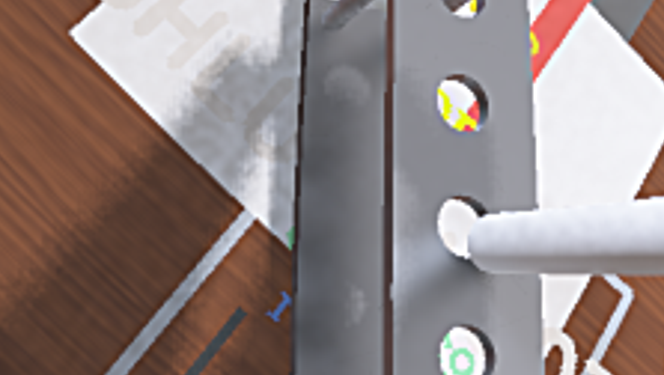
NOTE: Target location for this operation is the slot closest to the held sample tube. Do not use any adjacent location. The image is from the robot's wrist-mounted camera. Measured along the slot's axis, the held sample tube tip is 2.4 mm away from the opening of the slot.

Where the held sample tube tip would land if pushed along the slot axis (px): [482, 246]
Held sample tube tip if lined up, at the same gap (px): [473, 223]
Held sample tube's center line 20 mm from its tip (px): [556, 241]
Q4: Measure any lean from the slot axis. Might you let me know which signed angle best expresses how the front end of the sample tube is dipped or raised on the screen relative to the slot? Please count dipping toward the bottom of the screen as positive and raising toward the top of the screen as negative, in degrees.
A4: -8°
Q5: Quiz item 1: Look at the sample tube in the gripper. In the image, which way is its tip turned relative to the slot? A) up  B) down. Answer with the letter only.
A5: A
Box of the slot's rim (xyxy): [438, 195, 492, 257]
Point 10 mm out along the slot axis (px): [498, 213]
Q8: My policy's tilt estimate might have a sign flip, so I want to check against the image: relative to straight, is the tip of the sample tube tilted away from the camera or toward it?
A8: The tip is tilted away from the camera.
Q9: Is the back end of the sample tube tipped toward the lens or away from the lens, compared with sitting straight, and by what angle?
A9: Toward the lens, 7°
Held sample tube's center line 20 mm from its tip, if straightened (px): [564, 219]
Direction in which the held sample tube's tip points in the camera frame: [-0.47, 0.20, 0.86]
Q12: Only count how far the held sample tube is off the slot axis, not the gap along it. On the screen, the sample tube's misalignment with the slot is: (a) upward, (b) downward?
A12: (b) downward
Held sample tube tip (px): [490, 243]
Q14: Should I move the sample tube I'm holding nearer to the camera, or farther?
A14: I should move it nearer.
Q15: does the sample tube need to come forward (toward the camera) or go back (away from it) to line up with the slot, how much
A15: forward, 1.9 mm
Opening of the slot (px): [465, 226]
